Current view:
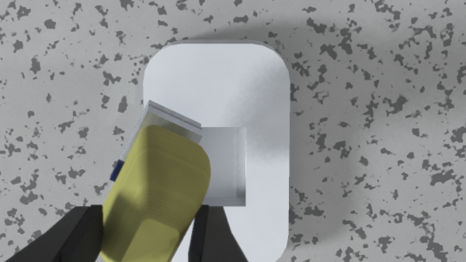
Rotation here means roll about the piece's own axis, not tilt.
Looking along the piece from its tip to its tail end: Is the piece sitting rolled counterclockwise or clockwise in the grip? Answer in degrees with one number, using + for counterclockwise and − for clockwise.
+28
